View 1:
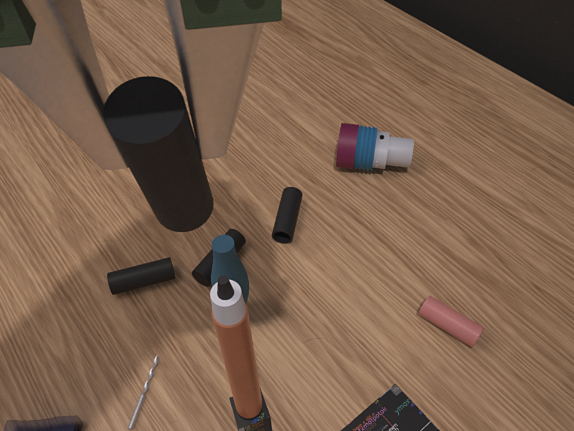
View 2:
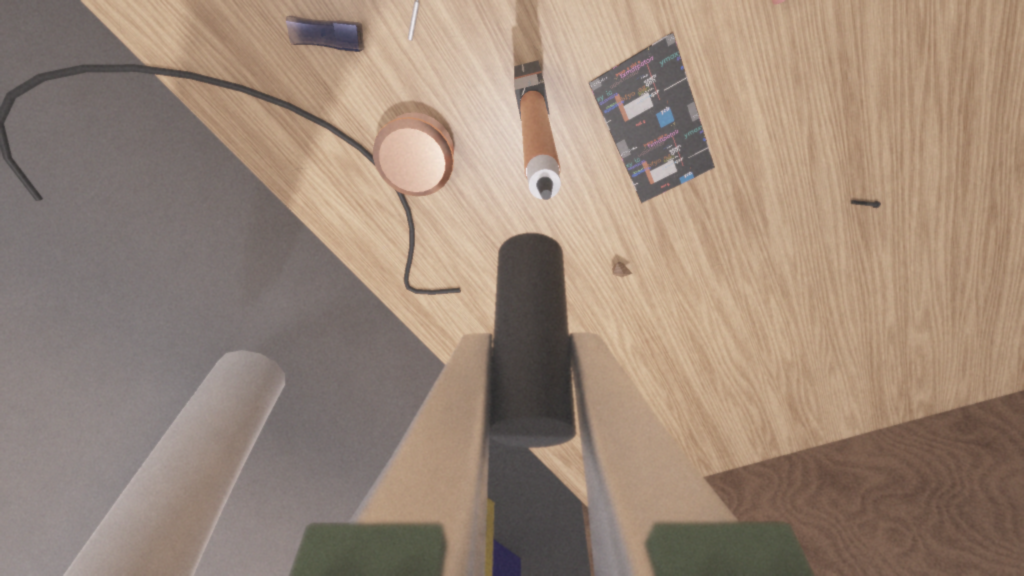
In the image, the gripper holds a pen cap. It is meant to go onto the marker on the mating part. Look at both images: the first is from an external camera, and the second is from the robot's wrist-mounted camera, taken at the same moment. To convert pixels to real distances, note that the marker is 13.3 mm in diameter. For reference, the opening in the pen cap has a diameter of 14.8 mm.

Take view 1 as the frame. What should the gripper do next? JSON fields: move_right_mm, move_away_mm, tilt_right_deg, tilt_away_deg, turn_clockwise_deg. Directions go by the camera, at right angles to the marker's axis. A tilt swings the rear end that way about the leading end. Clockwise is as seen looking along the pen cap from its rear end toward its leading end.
{"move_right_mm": 7.0, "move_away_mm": -2.4, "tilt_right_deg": 3, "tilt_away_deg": 14, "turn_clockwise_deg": 0}
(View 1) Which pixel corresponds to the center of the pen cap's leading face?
[184, 205]
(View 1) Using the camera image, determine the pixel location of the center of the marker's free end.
[223, 279]
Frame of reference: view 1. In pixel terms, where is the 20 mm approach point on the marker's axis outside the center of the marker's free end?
[216, 248]
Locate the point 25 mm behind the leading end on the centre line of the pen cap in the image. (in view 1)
[167, 165]
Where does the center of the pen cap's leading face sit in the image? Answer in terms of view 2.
[530, 255]
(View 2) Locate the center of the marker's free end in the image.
[546, 195]
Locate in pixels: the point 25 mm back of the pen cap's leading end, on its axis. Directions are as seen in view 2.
[531, 330]
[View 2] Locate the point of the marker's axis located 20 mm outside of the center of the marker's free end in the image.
[550, 221]
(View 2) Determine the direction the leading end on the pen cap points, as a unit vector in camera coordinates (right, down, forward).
[0.02, -0.79, 0.62]
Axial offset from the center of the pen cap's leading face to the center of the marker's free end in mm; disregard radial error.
42 mm
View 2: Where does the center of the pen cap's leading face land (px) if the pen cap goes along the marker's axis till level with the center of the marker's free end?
[526, 191]
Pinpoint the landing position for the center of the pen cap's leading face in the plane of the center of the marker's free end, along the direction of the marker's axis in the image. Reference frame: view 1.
[203, 279]
